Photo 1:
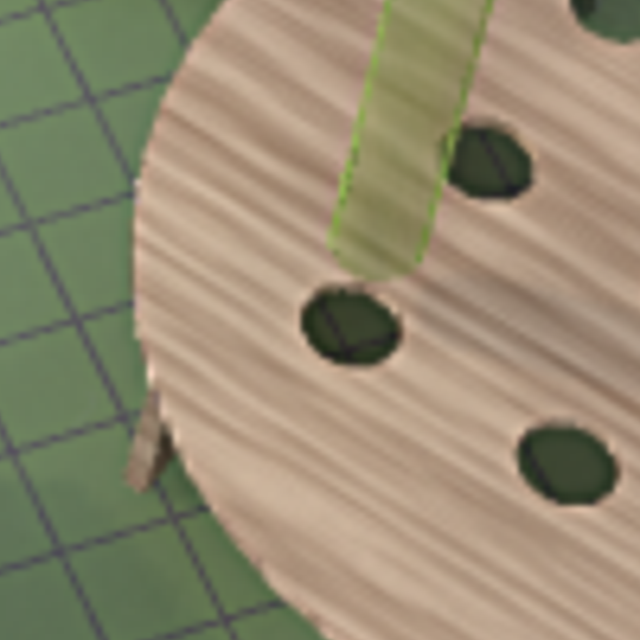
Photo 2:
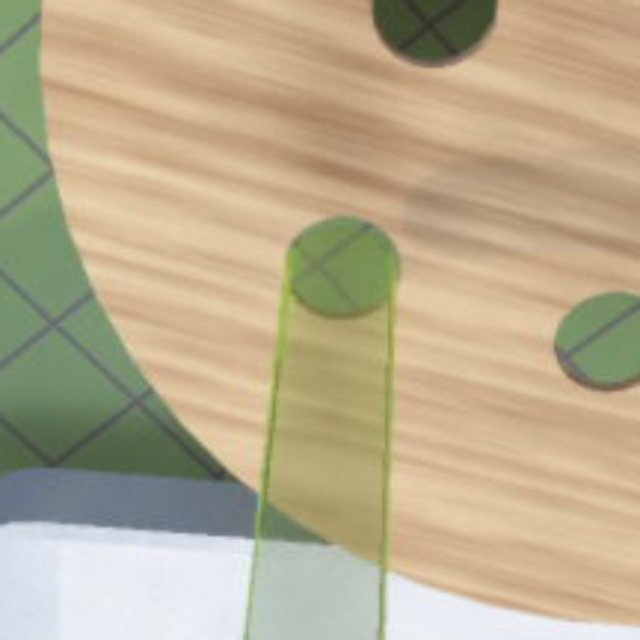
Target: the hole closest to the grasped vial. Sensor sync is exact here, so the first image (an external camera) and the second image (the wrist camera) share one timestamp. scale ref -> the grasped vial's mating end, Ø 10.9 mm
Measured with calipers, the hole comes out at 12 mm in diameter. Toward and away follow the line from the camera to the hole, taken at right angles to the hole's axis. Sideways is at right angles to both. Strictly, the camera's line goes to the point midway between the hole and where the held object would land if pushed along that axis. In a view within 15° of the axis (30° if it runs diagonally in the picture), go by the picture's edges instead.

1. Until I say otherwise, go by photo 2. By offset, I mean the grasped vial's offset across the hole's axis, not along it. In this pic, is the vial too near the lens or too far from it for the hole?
Too near
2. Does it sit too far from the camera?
No.
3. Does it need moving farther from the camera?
Yes.
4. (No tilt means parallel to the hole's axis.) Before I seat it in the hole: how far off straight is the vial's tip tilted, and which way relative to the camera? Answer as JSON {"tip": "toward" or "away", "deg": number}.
{"tip": "toward", "deg": 3.2}
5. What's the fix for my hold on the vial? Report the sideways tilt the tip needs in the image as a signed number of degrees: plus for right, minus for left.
-2.3°
